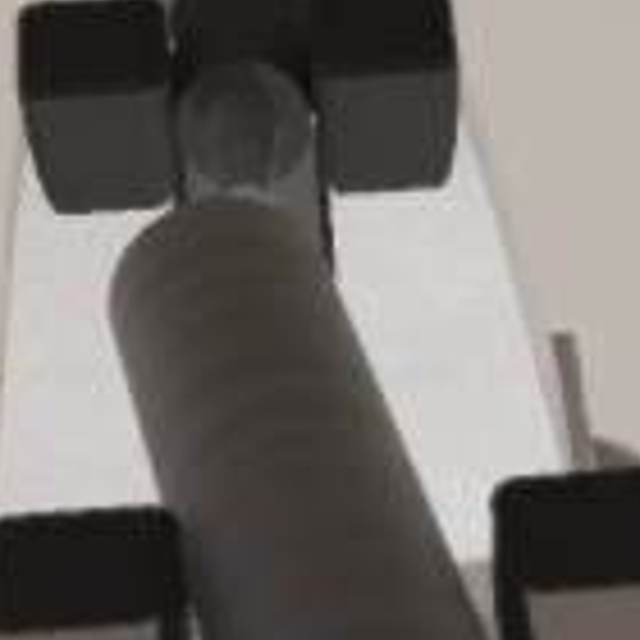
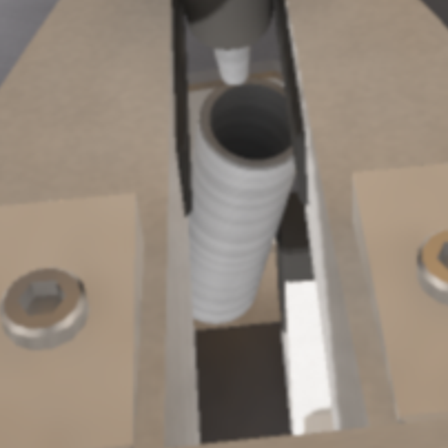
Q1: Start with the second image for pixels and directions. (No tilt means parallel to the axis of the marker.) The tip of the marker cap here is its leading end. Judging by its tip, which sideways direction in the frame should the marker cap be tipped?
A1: Left

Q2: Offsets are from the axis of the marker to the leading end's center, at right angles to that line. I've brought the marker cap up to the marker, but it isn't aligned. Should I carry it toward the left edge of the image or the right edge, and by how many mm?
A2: The left edge, 2 mm
